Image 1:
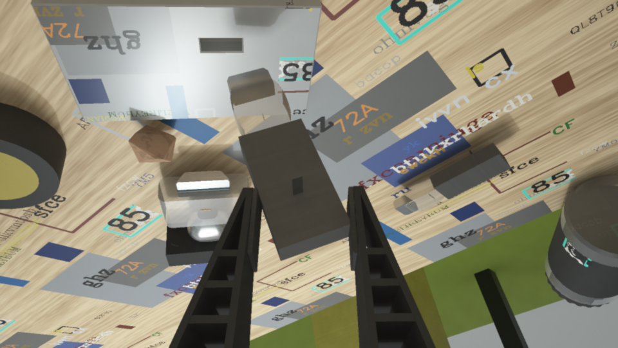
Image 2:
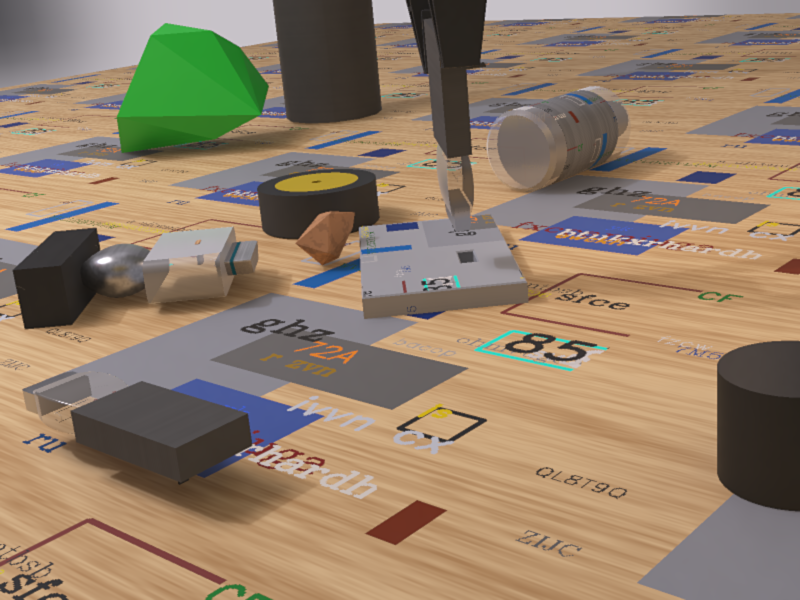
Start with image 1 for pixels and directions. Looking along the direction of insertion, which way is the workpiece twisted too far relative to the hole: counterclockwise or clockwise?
counterclockwise

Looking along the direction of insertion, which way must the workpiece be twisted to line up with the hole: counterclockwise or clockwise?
clockwise

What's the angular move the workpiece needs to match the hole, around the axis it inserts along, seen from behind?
7 degrees clockwise

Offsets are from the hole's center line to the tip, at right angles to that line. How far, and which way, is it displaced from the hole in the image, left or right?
7 mm right

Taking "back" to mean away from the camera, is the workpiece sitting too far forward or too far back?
too far back

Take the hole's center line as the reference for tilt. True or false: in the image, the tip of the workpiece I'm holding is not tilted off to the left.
False

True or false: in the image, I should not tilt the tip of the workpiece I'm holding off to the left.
True

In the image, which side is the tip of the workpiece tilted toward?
Left
